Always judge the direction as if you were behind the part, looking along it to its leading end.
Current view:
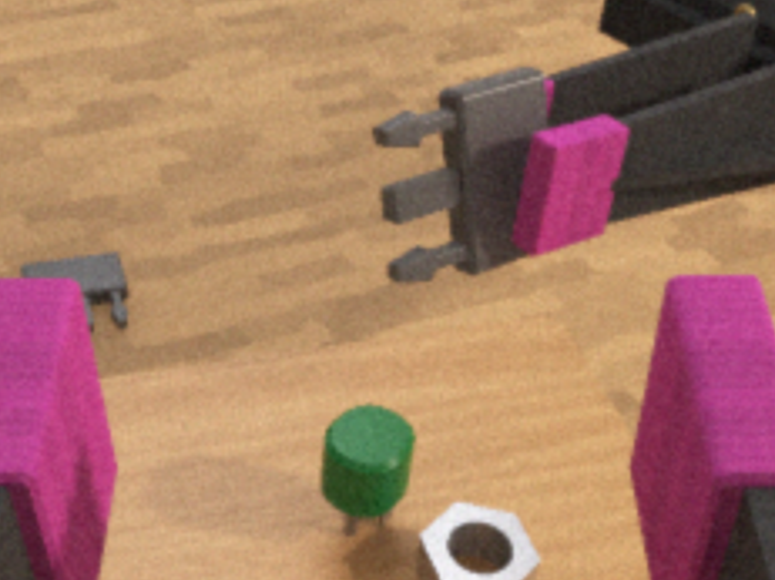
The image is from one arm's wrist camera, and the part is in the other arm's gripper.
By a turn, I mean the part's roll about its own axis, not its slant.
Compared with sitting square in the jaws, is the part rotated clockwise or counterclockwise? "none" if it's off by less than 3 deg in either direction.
clockwise

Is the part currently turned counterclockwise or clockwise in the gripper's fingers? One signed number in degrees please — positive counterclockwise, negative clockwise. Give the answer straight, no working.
-18
